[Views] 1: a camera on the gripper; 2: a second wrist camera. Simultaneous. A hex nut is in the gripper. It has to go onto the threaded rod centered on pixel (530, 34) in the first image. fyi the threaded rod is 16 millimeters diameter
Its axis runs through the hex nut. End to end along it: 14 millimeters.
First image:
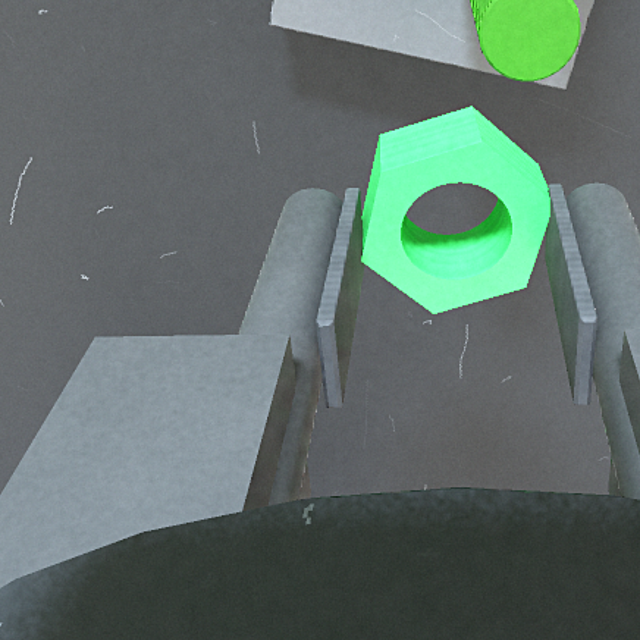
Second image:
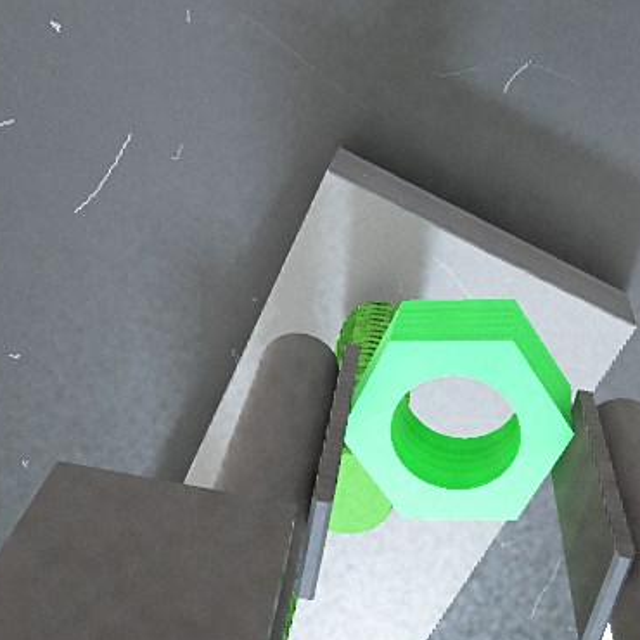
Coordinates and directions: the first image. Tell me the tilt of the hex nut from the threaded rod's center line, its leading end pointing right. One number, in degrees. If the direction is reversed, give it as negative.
-3

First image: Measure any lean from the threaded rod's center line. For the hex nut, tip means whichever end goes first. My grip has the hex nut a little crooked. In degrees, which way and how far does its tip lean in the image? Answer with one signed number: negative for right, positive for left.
3°

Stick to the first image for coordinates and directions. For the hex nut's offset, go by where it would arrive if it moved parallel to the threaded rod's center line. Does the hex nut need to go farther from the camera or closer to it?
Closer to the camera, by 21 mm.

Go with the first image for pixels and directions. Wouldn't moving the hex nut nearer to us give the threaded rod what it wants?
Yes

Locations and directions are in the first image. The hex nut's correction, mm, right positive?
17 mm

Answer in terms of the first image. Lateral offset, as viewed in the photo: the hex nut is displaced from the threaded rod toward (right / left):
Left

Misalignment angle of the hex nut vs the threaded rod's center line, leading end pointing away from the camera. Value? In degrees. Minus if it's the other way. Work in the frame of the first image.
-1

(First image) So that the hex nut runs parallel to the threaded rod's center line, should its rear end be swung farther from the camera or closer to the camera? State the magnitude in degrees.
Closer, 1°
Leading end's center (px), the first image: (449, 190)
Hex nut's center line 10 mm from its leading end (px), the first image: (454, 220)
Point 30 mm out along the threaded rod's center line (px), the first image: (560, 107)
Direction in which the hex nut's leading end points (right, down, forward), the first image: [-0.07, -0.49, 0.87]
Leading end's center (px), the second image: (462, 386)
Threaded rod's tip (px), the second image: (344, 494)
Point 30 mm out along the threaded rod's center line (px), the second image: (314, 627)
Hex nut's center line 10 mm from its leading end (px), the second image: (457, 420)
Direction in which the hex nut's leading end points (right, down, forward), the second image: [0.09, -0.47, 0.88]
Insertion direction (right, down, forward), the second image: [0.04, -0.48, 0.88]
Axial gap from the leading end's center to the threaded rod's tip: 4 mm
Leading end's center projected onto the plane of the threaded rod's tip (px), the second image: (462, 373)
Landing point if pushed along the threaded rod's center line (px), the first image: (448, 180)
